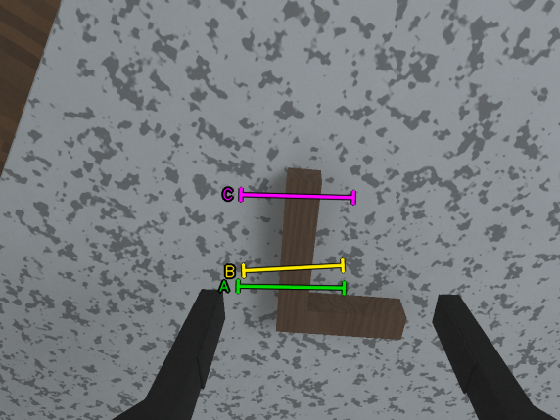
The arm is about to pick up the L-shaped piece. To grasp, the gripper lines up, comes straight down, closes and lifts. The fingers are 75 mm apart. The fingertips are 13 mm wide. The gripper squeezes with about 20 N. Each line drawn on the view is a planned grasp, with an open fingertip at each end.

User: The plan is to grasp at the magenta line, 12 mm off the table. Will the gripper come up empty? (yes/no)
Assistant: no
